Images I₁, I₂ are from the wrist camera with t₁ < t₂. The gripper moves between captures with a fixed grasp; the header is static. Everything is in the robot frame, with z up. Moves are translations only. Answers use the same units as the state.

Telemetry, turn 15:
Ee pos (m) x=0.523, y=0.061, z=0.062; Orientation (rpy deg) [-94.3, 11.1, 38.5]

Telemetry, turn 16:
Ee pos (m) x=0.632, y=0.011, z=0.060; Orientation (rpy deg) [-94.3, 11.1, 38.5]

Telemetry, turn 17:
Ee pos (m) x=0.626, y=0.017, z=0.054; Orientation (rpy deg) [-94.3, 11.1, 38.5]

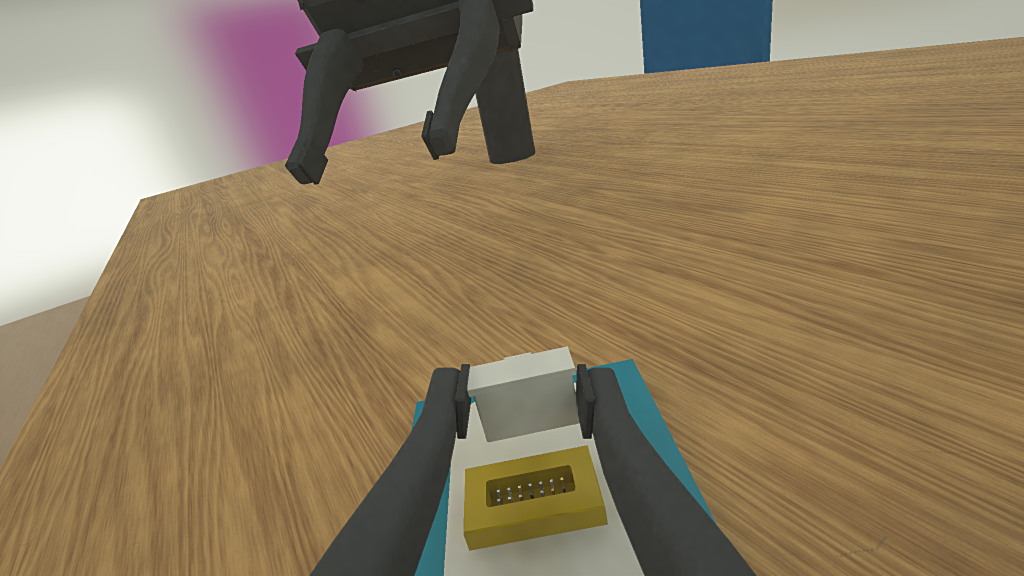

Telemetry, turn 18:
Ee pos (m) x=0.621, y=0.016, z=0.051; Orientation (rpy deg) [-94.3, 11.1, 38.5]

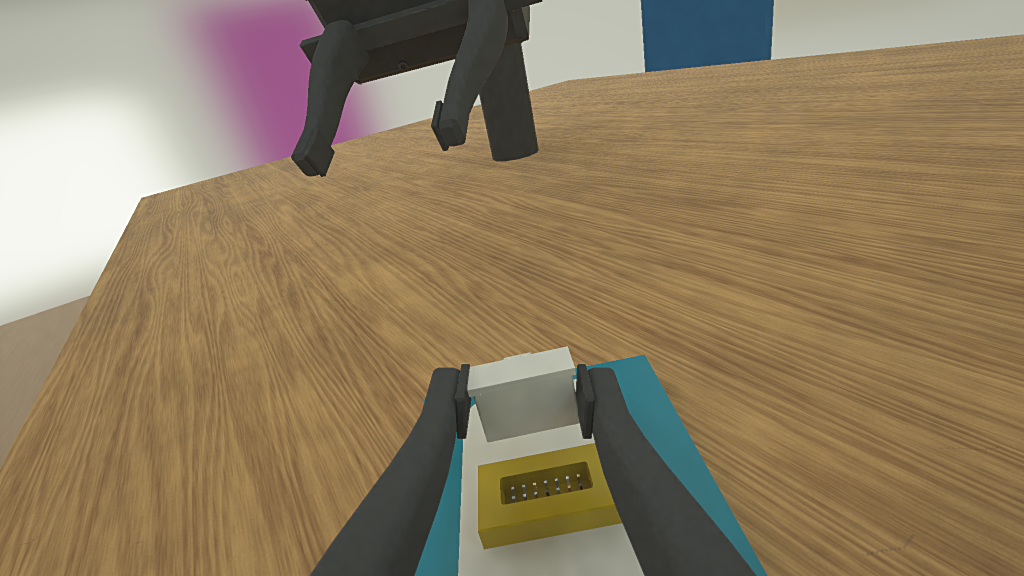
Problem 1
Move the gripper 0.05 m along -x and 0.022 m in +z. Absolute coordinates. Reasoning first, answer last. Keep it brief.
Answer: Now at x=0.621, y=0.016, z=0.051
Move by x=-0.050, y=0.000, z=0.022
x: 0.621 - 0.050 = 0.571
y: 0.016 + 0.000 = 0.016
z: 0.051 + 0.022 = 0.073
Answer: x=0.571, y=0.016, z=0.073

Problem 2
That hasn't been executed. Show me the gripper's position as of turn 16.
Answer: x=0.632, y=0.011, z=0.060

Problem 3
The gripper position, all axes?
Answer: x=0.621, y=0.016, z=0.051
